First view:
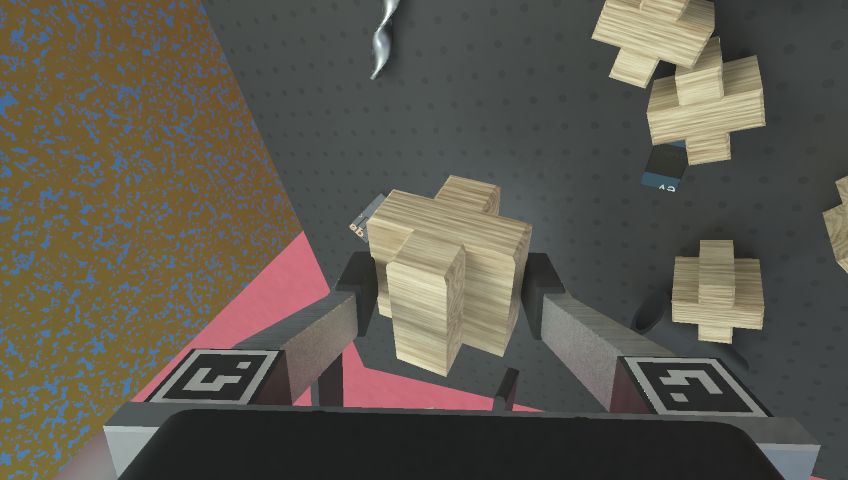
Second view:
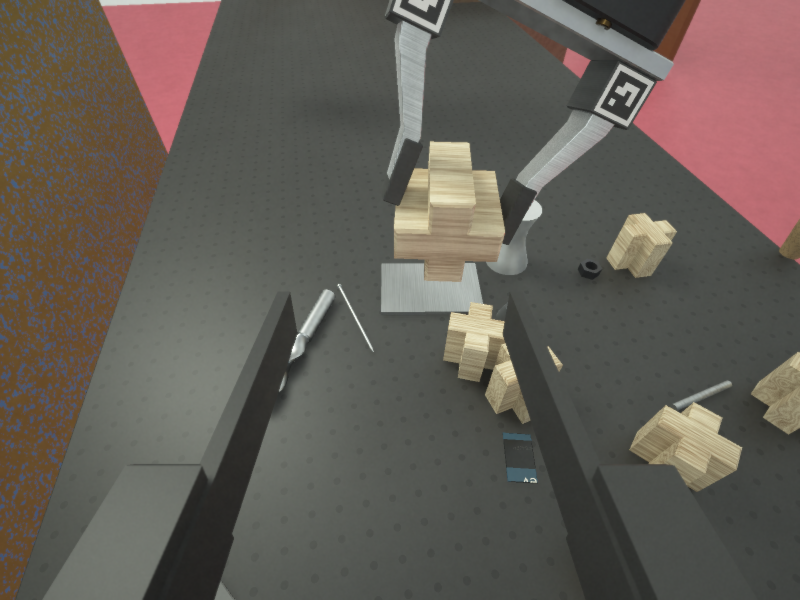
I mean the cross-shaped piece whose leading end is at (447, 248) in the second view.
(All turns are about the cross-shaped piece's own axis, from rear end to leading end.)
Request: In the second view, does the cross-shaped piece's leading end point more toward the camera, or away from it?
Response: Toward

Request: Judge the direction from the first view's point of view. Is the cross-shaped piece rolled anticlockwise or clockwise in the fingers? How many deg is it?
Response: Clockwise, 22.0°

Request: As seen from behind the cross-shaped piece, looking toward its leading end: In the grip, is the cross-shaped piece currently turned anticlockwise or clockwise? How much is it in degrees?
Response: Clockwise, 22.0°

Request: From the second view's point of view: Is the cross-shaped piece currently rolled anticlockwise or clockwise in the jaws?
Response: Anticlockwise
